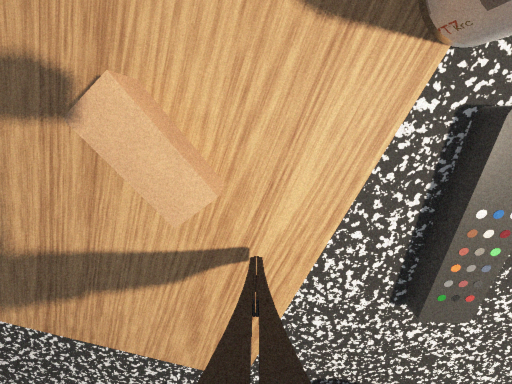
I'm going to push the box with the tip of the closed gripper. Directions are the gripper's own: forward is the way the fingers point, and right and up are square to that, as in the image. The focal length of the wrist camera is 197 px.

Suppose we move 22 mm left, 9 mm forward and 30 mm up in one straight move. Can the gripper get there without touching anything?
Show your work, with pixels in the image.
Path of the gripper's tip: (256, 263) to (229, 225)
Height above the table: 14 mm to 5 mm
Nothing is in the way.
Answer: Yes
